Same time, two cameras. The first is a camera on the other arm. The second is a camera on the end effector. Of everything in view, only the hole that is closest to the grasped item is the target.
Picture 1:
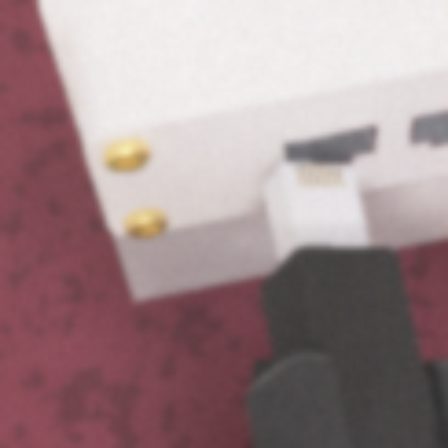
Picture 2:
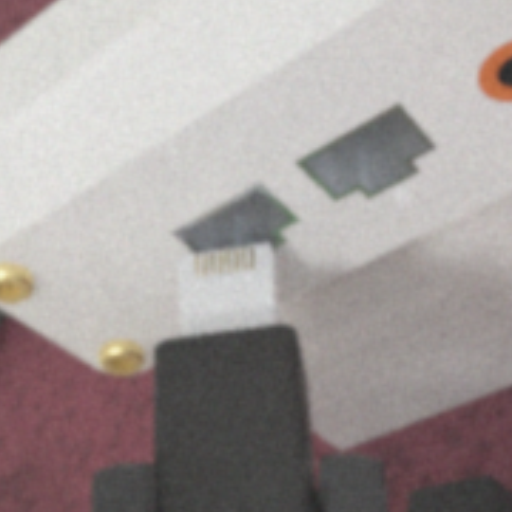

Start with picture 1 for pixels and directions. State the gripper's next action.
Roll the grasped item 27° counterclockwise, as seen from its tail end. Shift the grasped item 4 mm right and 3 mm toward the camera. Then guide it straight in.
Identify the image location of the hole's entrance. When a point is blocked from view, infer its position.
(330, 147)
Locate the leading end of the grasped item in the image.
(307, 173)
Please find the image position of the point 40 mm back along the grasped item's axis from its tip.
(361, 427)
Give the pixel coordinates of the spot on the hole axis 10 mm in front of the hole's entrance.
(345, 208)
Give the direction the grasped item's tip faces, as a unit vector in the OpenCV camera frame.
[-0.19, -0.93, 0.30]
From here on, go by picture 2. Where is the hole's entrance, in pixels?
(235, 226)
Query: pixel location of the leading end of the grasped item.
(228, 264)
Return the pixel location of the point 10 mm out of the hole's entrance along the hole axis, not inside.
(238, 290)
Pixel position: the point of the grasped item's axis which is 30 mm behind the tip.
(236, 470)
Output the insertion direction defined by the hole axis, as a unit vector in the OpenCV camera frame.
[-0.01, -0.87, 0.48]
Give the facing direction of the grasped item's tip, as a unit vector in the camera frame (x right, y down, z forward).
[-0.01, -0.88, 0.47]
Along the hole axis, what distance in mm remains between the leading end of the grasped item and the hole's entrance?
2 mm
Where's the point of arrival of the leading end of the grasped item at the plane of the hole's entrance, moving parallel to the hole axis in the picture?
(228, 255)
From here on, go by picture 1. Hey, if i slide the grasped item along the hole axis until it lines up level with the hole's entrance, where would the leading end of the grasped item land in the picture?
(305, 164)
